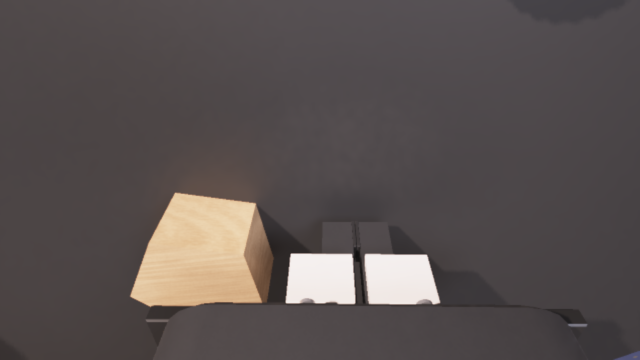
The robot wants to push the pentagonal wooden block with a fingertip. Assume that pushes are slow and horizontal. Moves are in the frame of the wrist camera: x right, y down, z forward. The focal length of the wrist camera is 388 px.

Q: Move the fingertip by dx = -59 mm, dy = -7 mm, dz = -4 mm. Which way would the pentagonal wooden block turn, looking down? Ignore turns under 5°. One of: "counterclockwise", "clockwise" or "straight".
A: counterclockwise
